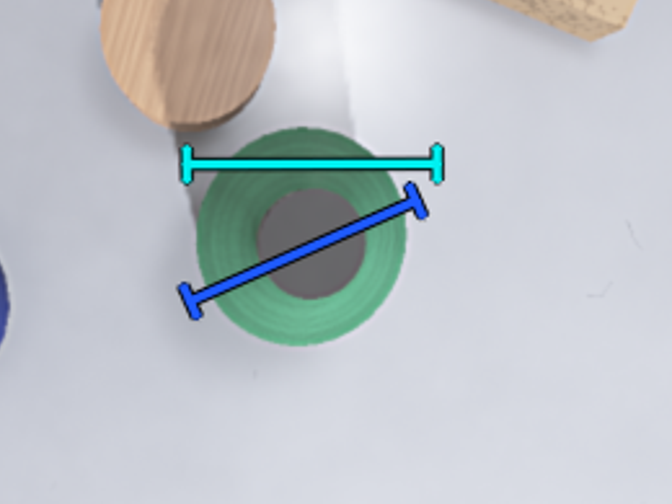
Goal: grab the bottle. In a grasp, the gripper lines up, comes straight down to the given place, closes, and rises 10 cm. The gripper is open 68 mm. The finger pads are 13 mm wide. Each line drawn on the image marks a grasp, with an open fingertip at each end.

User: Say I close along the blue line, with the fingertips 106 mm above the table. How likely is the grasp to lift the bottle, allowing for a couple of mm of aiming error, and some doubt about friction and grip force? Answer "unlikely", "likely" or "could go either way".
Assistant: likely
